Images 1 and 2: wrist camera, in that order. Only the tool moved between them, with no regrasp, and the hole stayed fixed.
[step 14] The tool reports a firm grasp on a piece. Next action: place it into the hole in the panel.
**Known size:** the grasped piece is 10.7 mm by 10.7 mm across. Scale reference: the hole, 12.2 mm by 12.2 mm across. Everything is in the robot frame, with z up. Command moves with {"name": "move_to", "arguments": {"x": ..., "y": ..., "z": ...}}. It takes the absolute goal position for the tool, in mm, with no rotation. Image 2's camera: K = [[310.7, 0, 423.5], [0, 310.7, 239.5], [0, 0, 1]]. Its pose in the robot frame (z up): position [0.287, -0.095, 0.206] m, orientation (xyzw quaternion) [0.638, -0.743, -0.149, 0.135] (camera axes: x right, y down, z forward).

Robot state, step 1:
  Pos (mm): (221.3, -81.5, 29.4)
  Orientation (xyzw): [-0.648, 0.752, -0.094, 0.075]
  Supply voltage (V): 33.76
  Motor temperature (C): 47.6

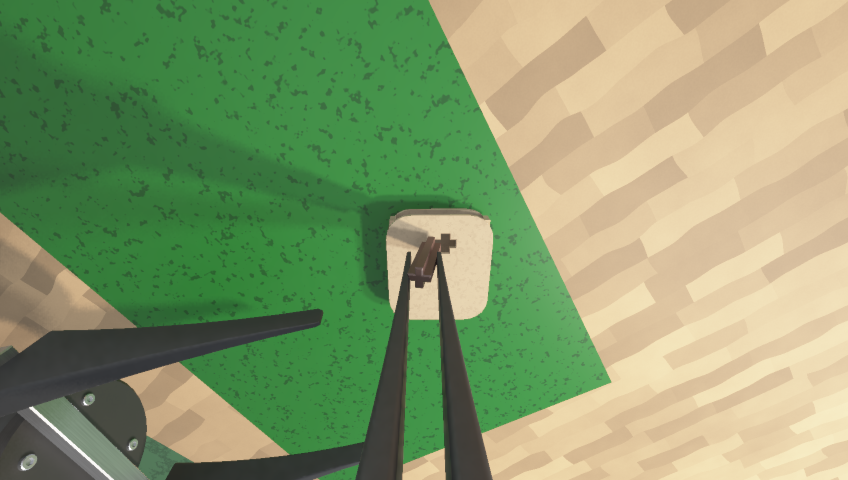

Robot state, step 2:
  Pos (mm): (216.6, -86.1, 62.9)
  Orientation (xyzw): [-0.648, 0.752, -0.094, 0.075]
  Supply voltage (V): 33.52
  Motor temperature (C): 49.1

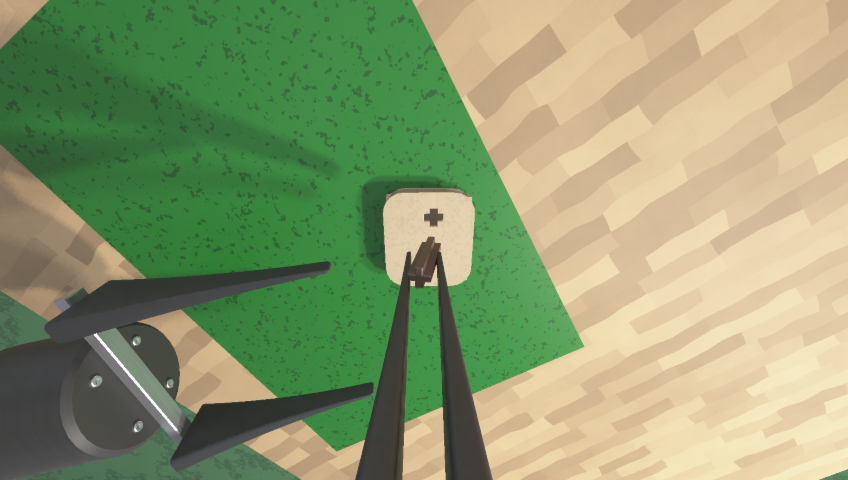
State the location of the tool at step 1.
(221.3, -81.5, 29.4)

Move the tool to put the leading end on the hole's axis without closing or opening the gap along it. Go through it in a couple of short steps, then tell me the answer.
Now at (216.6, -86.1, 62.9)
Move by (3.4, -2.8, 0.0)
x: 216.6 + 3.4 = 220.0
y: -86.1 - 2.8 = -88.9
z: 62.9 + 0.0 = 62.9
=> {"name": "move_to", "arguments": {"x": 220.0, "y": -88.9, "z": 62.9}}
